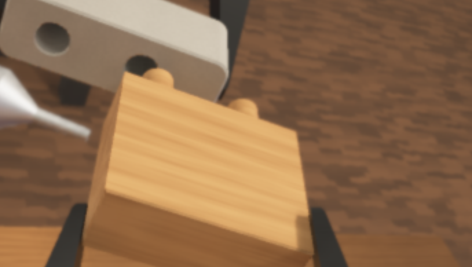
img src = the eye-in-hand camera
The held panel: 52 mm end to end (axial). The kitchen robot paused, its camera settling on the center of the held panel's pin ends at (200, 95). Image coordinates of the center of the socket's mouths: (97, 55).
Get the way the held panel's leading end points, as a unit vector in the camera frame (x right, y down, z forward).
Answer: [0.02, -0.65, 0.76]

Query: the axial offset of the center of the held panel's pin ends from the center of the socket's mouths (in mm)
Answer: 2.7 mm

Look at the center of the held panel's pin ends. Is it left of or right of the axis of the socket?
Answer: right

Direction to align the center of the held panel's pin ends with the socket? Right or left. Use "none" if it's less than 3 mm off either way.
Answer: left

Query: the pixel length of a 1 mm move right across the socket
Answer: 4.2

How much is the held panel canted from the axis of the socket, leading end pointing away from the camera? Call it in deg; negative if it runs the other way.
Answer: 0

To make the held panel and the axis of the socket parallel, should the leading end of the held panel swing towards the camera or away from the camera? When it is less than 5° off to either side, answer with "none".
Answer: none

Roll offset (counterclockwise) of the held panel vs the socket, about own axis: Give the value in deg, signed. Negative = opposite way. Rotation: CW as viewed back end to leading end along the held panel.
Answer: 0

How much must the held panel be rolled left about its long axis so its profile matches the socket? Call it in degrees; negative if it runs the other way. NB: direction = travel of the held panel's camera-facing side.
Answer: 0

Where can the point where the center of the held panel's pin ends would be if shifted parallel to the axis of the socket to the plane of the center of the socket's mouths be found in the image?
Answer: (200, 89)

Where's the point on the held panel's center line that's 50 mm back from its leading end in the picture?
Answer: (197, 244)

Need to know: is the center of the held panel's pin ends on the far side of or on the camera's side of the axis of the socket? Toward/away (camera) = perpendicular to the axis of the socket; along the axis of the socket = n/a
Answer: far side

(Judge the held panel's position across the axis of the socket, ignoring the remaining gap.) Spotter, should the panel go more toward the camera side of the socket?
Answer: Yes

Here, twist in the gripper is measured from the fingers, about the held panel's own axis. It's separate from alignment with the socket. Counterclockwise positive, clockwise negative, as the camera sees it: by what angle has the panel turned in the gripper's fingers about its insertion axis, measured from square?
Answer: -22°

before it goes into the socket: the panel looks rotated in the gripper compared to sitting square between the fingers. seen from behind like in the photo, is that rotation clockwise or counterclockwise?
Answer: clockwise

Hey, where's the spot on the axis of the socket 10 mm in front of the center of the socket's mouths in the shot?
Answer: (91, 77)
